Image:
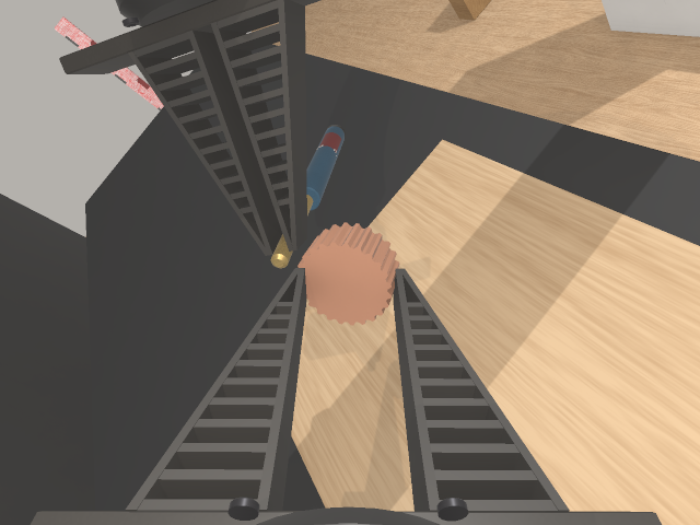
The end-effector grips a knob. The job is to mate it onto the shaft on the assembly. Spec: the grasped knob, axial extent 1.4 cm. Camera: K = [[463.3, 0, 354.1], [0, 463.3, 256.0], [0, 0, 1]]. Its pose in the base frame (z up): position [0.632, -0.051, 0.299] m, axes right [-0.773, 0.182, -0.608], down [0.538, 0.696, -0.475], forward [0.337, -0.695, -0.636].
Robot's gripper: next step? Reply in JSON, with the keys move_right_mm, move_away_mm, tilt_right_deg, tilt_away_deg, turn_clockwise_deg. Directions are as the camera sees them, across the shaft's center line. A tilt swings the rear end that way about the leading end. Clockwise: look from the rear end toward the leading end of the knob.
{"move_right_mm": -26.6, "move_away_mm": 12.6, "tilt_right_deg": 9, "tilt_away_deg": -1, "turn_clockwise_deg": 0}
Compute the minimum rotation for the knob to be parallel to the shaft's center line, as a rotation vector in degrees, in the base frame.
[-7, -1, 6]
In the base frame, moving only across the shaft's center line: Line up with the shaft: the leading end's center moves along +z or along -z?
+z
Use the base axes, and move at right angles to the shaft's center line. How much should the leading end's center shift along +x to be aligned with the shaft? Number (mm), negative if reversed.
+25.0
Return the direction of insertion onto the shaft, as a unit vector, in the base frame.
[-0.10, -0.94, -0.34]
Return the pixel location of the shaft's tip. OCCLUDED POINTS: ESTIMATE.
(278, 263)
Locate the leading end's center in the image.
(354, 264)
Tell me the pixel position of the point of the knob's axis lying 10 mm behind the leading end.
(346, 279)
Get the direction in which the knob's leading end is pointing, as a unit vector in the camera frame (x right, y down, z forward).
[0.27, -0.50, 0.82]
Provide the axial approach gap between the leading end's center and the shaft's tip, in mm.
3.5
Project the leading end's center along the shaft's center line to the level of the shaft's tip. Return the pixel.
(355, 258)
